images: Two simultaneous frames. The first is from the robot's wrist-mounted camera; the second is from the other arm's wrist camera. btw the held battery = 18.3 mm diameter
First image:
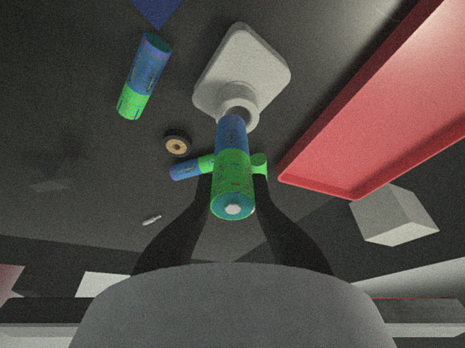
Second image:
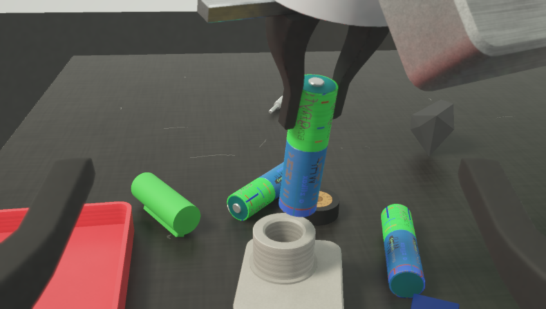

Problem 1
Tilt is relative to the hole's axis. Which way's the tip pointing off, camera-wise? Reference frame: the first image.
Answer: Away from the camera.
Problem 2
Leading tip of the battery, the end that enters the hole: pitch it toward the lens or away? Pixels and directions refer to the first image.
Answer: Toward the lens
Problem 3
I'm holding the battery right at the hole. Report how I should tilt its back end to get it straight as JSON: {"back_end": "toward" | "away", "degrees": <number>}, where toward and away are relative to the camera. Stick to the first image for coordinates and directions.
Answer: {"back_end": "away", "degrees": 9.1}
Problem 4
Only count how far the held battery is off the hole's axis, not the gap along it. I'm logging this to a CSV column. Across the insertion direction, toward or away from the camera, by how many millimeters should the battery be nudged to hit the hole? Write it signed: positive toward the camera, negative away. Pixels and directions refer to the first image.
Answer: -5.0
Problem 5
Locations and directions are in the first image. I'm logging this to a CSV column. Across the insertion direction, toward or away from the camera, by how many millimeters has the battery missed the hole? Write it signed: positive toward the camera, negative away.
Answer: 5.0
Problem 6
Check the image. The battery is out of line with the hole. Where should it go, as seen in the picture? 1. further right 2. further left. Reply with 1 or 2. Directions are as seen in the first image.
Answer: 1
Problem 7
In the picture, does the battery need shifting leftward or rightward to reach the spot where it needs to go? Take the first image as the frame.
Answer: It needs shifting rightward.
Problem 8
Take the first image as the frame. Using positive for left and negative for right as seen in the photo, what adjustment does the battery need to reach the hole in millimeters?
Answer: -4.0 mm
